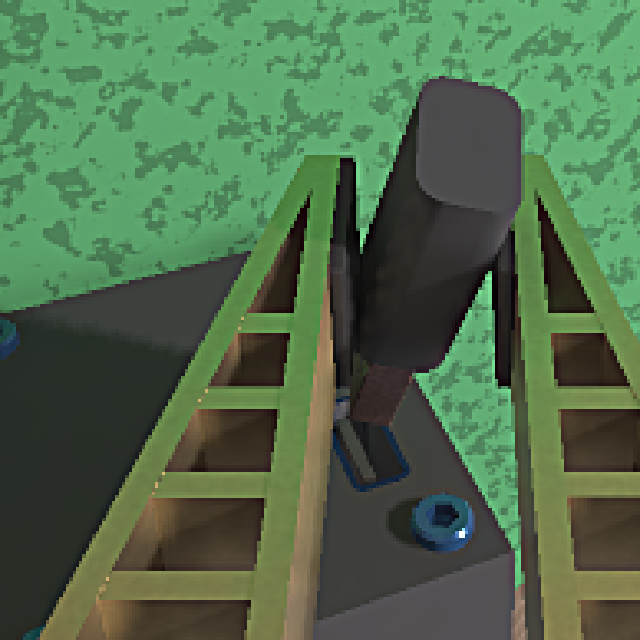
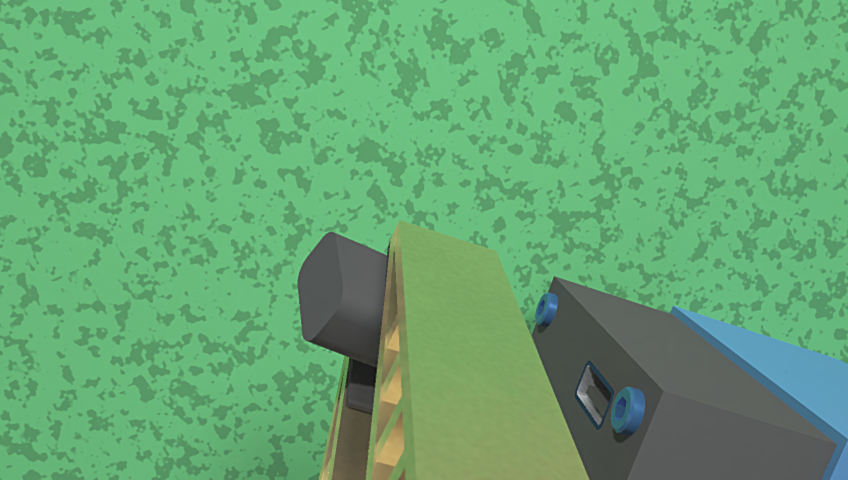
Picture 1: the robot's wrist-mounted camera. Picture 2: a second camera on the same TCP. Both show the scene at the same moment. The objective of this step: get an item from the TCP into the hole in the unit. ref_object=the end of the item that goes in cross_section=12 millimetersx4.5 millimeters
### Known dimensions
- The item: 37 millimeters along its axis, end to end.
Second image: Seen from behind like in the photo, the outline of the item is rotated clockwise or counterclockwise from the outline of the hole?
clockwise

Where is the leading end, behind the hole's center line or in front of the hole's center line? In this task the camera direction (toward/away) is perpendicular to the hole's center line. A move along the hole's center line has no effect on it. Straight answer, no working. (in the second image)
In front

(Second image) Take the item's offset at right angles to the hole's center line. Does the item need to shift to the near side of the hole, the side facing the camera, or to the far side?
far

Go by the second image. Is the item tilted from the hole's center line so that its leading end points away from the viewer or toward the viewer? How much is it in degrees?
Away, 21°

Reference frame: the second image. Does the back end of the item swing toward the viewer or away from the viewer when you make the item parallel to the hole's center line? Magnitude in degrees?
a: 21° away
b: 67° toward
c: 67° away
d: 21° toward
a

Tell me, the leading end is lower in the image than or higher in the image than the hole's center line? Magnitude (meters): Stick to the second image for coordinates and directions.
Higher, 0.0006 m

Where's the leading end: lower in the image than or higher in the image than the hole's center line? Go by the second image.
Higher

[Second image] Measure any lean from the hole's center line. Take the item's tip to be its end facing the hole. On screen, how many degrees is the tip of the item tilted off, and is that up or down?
4°, down

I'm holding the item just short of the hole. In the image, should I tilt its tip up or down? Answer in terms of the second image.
Up
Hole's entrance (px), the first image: (362, 439)
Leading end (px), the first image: (372, 373)
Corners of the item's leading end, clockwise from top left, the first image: (355, 321), (396, 329), (389, 427), (346, 420)
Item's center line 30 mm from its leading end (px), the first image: (449, 191)
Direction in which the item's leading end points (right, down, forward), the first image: [-0.26, 0.67, 0.70]
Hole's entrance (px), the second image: (593, 393)
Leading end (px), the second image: (532, 370)
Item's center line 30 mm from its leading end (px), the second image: (362, 302)
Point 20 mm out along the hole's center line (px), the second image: (468, 356)
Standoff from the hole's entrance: 0.0107 m
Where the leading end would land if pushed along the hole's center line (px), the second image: (598, 391)
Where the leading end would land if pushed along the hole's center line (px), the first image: (376, 446)

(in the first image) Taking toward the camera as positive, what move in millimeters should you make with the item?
-1.1 mm

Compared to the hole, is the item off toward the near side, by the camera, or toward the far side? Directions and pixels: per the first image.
Toward the near side, 1.1 mm.

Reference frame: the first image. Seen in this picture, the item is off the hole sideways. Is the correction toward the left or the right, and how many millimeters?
Toward the left, 1.5 mm

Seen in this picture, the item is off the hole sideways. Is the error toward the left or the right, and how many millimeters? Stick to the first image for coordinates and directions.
Toward the right, 1.5 mm
